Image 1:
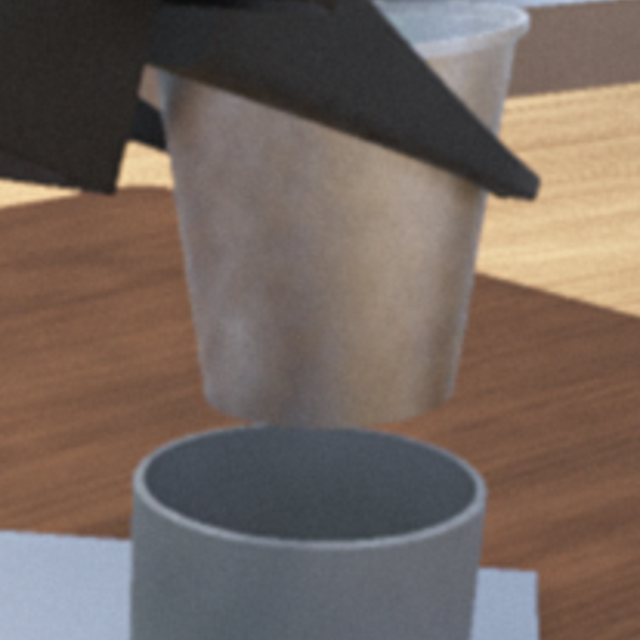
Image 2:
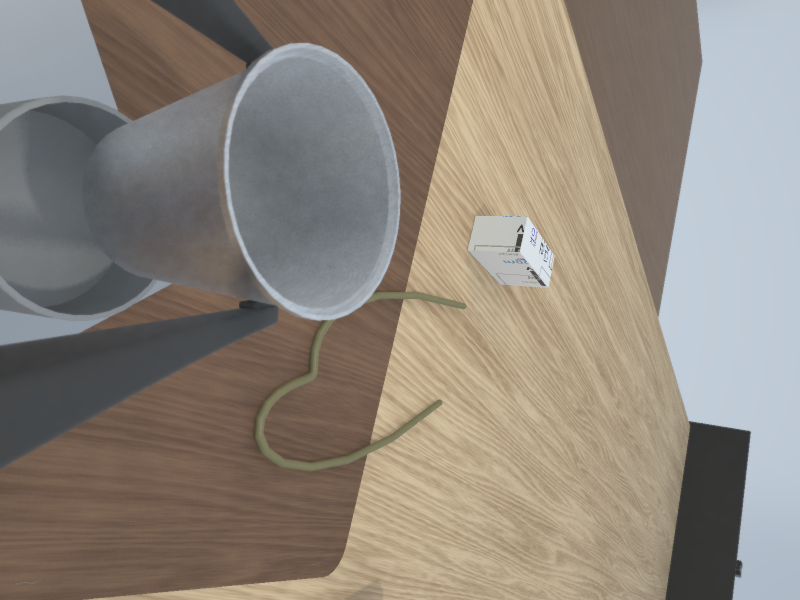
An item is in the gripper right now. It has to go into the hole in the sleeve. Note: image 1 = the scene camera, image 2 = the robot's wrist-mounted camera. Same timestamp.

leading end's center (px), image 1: (327,390)
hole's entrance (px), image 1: (307,479)
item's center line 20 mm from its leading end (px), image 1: (328,275)
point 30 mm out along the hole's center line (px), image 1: (318,306)
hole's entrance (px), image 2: (87,211)
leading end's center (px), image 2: (155,202)
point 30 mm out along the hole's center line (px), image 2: (161,211)
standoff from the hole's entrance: 11.8 mm
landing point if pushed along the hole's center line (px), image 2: (128,202)
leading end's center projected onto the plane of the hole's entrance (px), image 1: (323,454)
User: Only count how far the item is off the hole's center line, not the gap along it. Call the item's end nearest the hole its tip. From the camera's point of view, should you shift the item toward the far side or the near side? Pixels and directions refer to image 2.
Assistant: The near side
